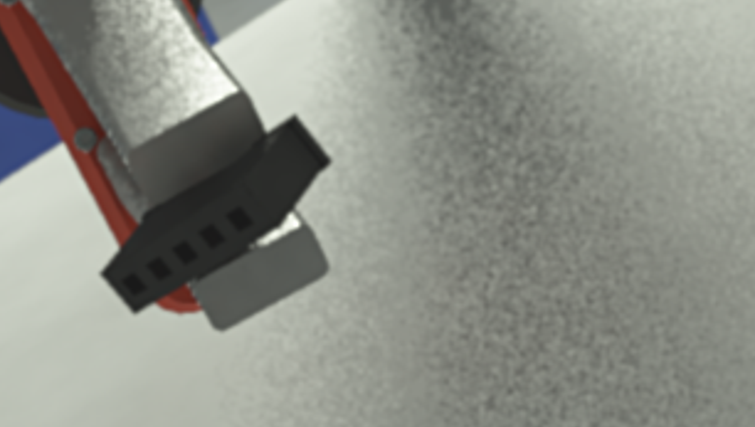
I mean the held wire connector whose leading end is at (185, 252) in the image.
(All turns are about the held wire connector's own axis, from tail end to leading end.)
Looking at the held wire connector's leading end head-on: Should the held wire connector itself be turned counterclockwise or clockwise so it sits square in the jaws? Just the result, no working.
Clockwise

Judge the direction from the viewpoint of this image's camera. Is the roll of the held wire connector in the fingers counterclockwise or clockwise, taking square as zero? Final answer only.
Counterclockwise
